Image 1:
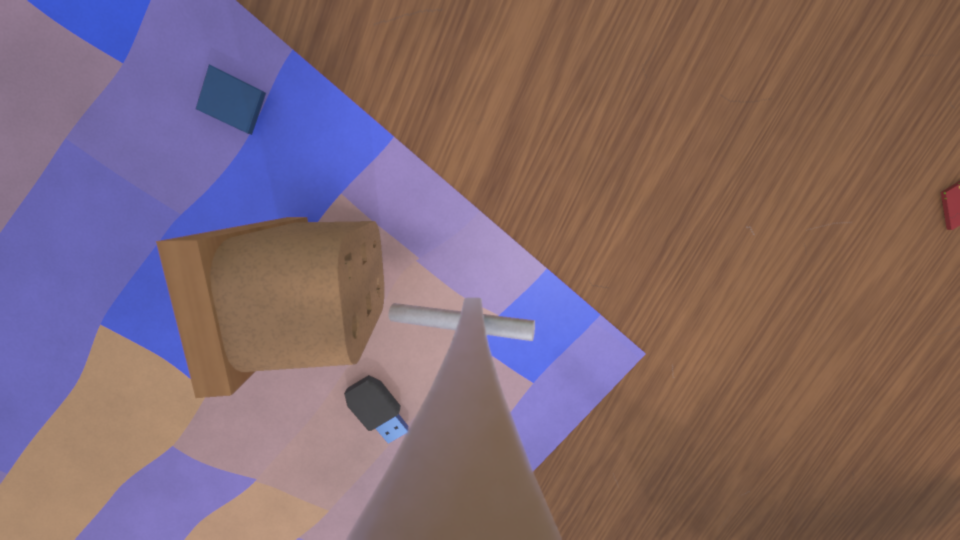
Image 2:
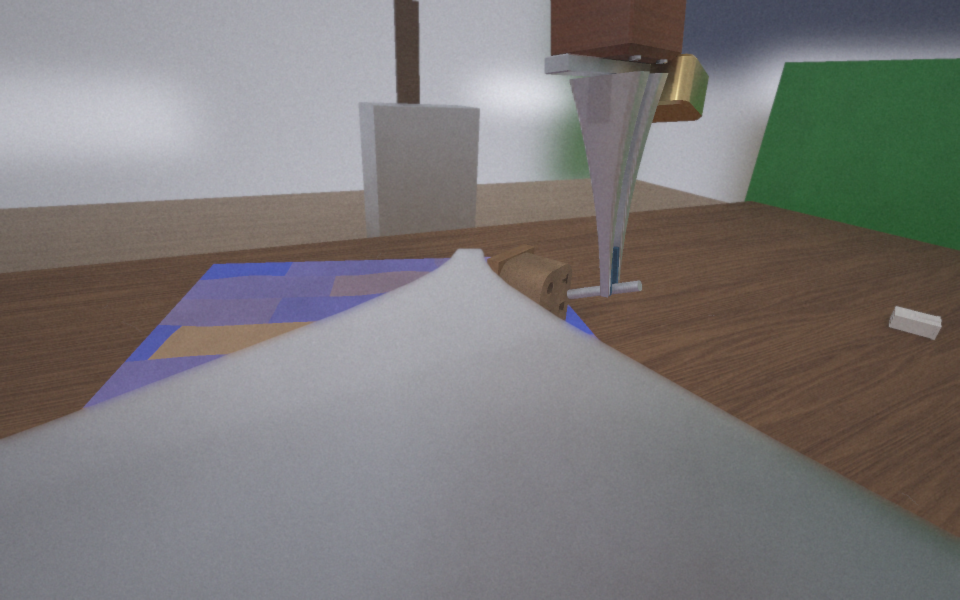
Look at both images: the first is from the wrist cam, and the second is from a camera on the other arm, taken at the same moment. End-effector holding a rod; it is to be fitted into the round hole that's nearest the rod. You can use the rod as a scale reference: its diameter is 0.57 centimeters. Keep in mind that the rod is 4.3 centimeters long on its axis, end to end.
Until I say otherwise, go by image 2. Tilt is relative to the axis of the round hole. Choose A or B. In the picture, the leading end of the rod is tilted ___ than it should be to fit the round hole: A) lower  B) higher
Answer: A
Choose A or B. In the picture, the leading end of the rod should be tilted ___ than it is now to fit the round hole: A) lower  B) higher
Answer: B
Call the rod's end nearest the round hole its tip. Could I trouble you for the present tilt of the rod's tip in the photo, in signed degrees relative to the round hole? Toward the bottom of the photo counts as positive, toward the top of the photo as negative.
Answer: +21°
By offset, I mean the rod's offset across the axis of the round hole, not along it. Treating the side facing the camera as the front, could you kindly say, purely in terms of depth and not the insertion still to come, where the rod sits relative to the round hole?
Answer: Behind it
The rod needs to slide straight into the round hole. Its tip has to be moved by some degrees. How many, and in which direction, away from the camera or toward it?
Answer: 12 degrees, toward the camera.
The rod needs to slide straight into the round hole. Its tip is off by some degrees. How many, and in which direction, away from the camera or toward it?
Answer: 12 degrees, away from the camera.
